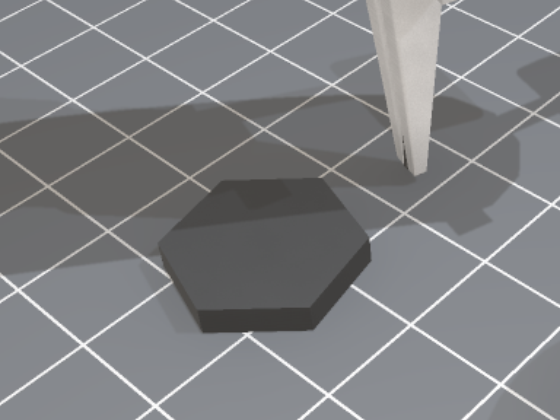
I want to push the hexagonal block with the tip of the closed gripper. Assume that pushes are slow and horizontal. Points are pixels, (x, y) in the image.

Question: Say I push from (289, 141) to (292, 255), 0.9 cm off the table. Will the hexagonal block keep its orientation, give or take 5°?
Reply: No.
